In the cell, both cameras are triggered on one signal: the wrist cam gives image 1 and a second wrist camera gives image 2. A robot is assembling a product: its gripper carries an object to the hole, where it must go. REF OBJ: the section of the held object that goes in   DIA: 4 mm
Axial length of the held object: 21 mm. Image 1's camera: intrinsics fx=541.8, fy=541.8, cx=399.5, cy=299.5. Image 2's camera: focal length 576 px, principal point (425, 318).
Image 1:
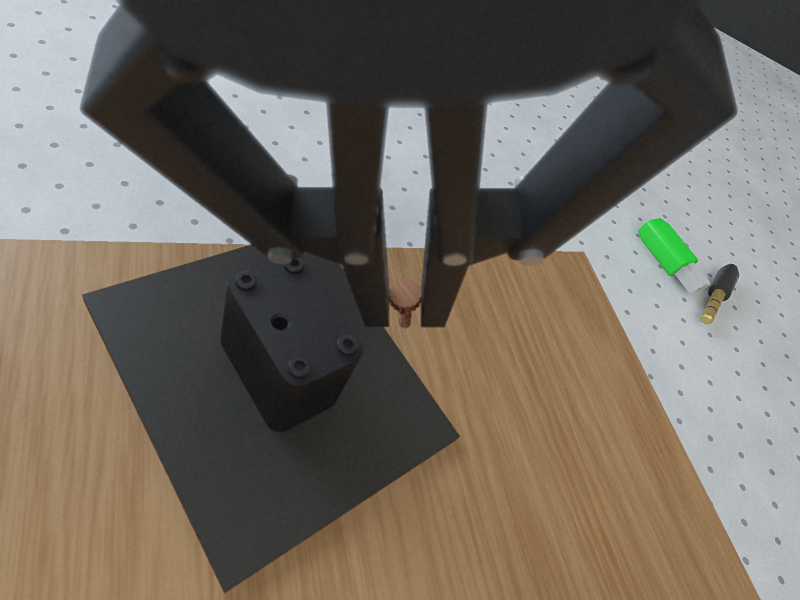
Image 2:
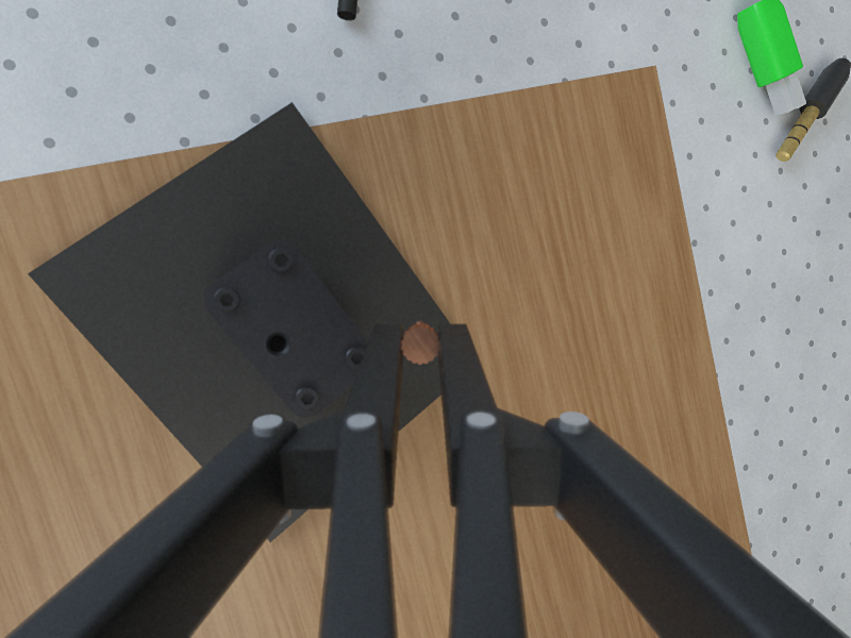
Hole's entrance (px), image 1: (280, 321)
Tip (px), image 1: (405, 323)
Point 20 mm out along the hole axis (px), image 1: (291, 284)
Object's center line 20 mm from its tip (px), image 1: (405, 294)
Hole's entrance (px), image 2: (278, 344)
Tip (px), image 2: (420, 327)
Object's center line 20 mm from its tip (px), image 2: (420, 344)
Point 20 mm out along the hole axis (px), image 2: (285, 350)
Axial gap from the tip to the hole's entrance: 7 mm
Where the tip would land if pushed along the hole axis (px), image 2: (412, 326)
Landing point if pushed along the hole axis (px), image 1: (398, 333)
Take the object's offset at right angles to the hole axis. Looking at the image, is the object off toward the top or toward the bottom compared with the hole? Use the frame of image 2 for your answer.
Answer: It's off toward the top of the image.
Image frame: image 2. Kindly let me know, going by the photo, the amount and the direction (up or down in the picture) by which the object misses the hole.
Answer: Up, 4 mm
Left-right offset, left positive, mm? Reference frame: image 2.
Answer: -38 mm
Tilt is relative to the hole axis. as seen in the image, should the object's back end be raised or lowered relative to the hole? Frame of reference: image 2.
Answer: it should be raised.
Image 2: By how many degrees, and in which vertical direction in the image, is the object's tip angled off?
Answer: 9° up
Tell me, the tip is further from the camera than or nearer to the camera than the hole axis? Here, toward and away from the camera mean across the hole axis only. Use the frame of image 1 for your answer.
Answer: Further
